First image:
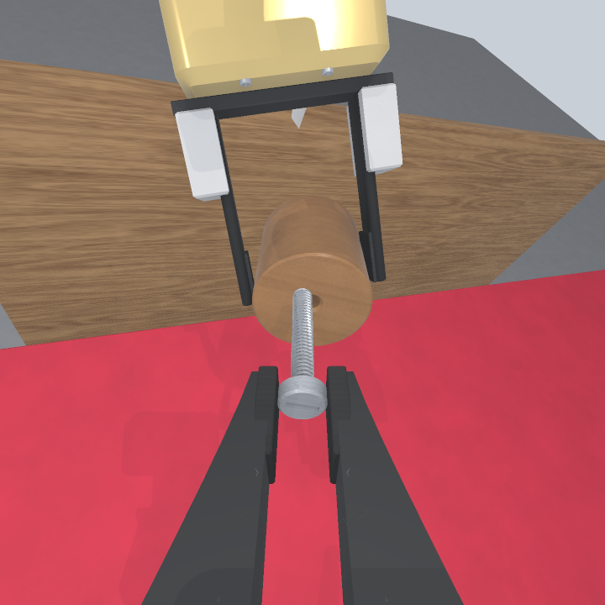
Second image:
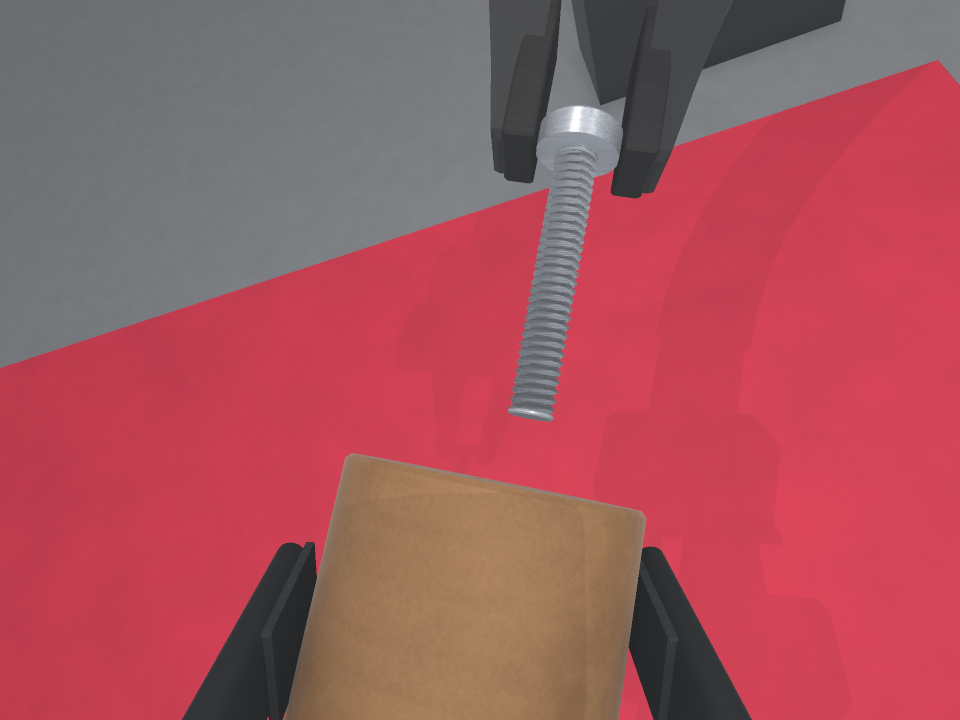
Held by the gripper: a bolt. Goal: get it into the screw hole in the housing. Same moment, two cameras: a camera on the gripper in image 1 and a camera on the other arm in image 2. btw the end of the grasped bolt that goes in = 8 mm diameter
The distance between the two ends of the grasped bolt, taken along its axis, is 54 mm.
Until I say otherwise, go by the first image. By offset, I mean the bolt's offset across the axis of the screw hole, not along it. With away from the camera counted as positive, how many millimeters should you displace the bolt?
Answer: 14 mm

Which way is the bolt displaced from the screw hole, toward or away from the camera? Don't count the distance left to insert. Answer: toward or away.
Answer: toward

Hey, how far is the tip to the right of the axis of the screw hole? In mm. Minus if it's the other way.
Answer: -4

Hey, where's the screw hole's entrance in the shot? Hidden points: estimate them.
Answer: (311, 303)

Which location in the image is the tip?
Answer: (302, 295)

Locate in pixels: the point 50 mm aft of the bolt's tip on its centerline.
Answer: (302, 395)

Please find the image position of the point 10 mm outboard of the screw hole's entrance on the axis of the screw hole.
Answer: (311, 317)

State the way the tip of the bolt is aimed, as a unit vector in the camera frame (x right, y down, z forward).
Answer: [0.00, -0.64, 0.77]

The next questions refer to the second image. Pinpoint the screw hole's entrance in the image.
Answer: (496, 481)

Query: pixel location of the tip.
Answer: (530, 416)

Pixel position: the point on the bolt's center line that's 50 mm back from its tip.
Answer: (578, 148)

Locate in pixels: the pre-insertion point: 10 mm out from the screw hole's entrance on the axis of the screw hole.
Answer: (506, 429)

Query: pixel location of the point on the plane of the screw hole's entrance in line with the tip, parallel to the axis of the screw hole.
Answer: (517, 487)

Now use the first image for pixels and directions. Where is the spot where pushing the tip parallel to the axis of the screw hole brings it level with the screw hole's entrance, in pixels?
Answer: (302, 278)
